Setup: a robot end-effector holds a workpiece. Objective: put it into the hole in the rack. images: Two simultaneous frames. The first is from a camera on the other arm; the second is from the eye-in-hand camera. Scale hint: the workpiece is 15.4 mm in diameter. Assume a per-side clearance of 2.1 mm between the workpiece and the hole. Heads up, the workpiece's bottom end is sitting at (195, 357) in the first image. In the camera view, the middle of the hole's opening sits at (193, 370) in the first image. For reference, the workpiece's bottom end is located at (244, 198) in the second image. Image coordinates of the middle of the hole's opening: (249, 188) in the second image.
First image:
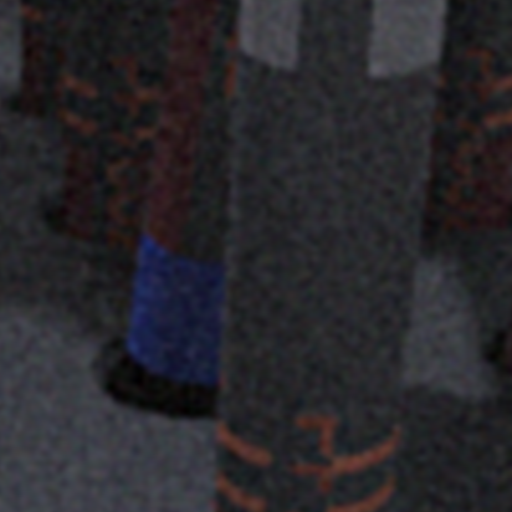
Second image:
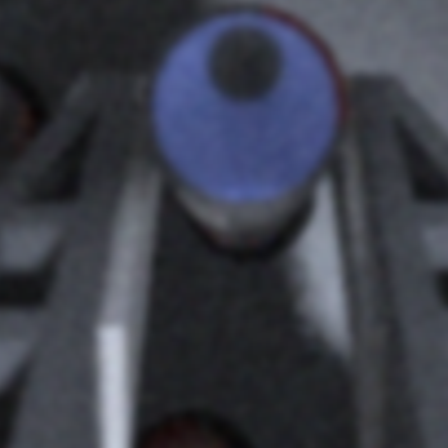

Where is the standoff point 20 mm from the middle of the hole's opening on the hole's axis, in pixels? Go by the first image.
(201, 200)
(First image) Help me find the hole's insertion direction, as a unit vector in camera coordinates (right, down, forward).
[-0.04, 0.85, 0.52]
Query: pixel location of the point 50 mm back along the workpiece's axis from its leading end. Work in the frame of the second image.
(244, 175)
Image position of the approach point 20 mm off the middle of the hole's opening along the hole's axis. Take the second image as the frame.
(262, 185)
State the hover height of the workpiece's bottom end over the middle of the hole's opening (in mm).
1 mm
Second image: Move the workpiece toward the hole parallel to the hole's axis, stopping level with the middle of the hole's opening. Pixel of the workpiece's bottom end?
(243, 198)
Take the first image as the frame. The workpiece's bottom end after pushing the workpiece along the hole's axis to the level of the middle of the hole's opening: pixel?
(195, 363)
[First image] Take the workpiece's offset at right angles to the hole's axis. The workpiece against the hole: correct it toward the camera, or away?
toward the camera
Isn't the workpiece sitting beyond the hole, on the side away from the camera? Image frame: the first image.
Yes
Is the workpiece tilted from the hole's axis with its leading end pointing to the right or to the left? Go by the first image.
left
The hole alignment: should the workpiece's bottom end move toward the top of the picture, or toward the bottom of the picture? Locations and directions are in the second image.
up
